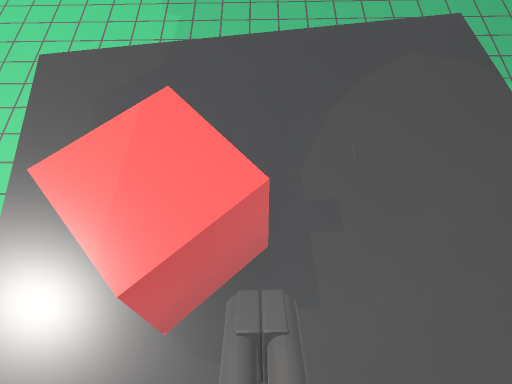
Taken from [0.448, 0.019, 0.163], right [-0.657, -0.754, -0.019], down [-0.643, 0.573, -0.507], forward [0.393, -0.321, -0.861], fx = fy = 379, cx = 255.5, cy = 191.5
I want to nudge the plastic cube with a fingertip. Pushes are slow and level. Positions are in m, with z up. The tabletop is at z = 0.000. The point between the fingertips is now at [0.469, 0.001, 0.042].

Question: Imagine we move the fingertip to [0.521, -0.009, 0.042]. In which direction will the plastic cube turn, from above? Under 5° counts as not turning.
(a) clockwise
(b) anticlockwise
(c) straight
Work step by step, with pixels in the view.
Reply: The push goes from [261, 315] to [189, 189].
In the view, it goes mostly up.
The center of mass is at [165, 213]. Projected to the push's height, it's at [158, 198].
The push's line passes right of the center of mass.
Pushing up, right of the center of mass, turns it counterclockwise.
Answer: b

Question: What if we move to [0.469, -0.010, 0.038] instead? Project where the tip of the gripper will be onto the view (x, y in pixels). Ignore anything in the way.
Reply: [288, 293]

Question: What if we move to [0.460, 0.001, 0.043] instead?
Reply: [281, 337]

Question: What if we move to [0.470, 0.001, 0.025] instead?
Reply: [260, 324]

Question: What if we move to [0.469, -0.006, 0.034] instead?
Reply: [278, 304]

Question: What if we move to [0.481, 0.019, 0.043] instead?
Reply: [192, 321]
